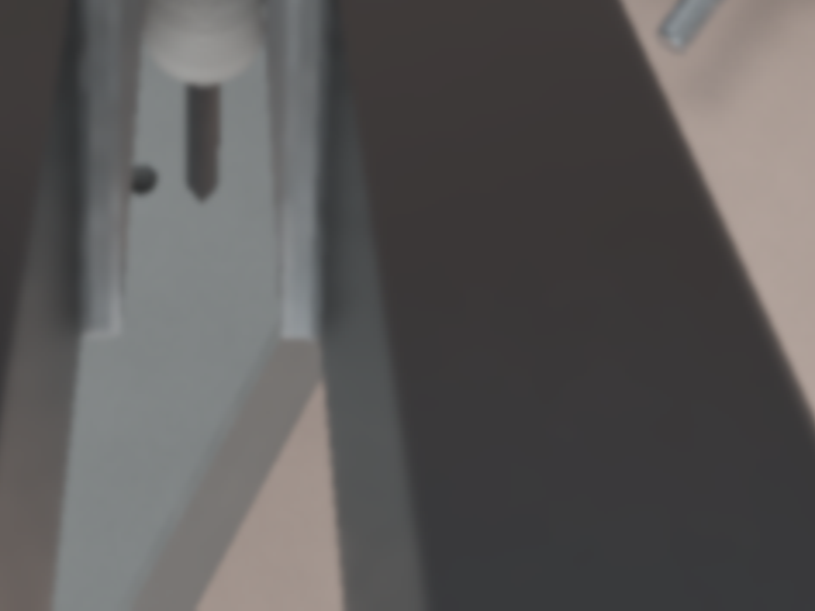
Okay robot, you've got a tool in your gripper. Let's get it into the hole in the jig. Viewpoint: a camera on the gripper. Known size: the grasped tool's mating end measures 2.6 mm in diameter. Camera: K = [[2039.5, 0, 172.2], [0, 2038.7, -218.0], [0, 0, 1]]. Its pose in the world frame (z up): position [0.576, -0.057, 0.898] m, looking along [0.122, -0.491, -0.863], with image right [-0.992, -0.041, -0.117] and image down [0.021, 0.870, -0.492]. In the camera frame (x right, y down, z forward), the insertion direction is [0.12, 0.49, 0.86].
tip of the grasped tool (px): x=202, y=200
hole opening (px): x=140, y=178
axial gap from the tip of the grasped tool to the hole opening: 42.0 mm
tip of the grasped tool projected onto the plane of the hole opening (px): x=247, y=337
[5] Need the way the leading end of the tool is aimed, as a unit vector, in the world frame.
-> [0.10, 0.09, -0.99]
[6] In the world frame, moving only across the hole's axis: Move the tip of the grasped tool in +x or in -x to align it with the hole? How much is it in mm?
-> +x, 11.2 mm
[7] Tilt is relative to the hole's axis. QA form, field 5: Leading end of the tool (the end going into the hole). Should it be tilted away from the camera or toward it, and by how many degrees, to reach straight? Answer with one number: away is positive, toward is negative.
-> 3°
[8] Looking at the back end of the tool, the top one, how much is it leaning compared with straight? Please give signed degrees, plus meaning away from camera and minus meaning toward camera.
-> +3°
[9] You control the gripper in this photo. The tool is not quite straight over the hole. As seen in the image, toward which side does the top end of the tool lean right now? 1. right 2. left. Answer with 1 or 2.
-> 1
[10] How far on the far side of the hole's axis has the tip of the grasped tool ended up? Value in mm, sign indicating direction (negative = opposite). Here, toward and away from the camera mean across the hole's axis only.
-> -18.9
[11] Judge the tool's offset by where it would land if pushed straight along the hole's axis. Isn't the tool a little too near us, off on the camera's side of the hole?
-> Yes
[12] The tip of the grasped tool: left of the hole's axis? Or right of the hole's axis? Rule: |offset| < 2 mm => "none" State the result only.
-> right
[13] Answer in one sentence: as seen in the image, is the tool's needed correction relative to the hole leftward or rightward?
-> Its needed correction is leftward.
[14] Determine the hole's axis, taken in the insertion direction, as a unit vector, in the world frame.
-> [0.00, 0.00, -1.00]
